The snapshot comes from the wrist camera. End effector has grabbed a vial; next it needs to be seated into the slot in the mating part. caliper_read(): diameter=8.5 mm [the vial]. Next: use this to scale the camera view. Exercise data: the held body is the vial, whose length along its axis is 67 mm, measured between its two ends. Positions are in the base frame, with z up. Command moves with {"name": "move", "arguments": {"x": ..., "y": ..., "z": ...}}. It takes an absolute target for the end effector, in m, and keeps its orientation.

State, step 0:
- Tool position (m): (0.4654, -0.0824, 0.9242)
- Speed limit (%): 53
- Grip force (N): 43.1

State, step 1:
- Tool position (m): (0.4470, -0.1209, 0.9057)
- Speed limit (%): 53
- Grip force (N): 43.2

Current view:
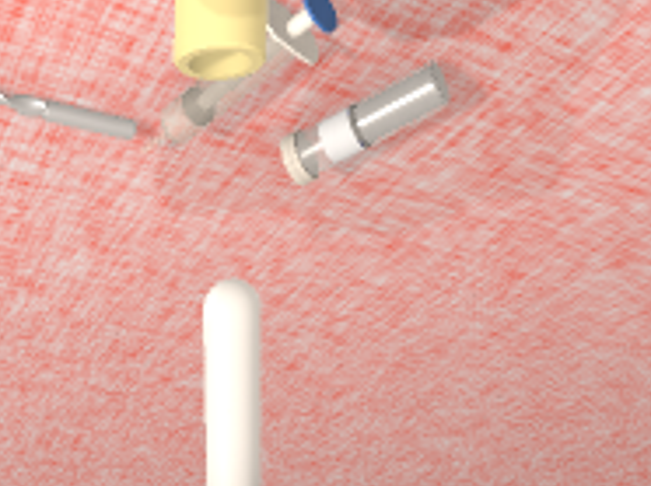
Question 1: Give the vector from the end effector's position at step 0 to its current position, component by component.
(-0.0184, -0.0385, -0.0185)
